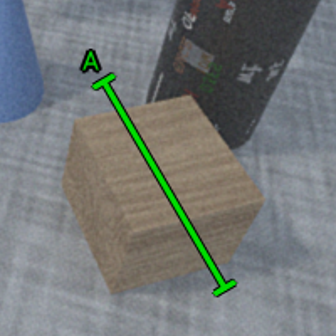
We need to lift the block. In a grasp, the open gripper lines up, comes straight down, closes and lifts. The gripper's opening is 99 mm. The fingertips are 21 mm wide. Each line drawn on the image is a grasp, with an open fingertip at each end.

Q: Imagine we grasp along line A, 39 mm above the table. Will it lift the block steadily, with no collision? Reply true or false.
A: true
